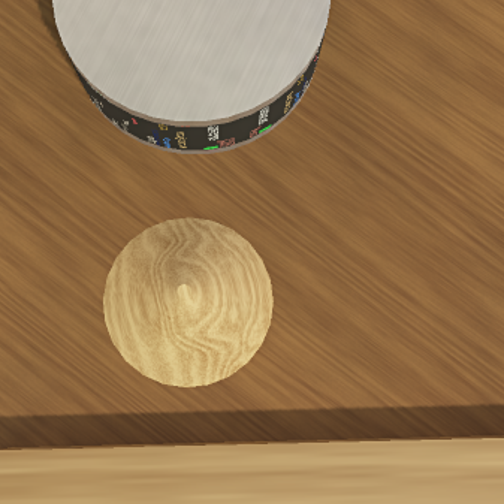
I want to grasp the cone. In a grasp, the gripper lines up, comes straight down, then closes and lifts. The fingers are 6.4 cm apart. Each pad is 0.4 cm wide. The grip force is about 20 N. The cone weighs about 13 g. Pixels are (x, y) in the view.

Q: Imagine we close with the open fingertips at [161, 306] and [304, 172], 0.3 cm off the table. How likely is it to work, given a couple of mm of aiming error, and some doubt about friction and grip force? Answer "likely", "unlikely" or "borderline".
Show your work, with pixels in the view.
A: Way in: a finger hits the cone at [159, 305].
Answer: unlikely
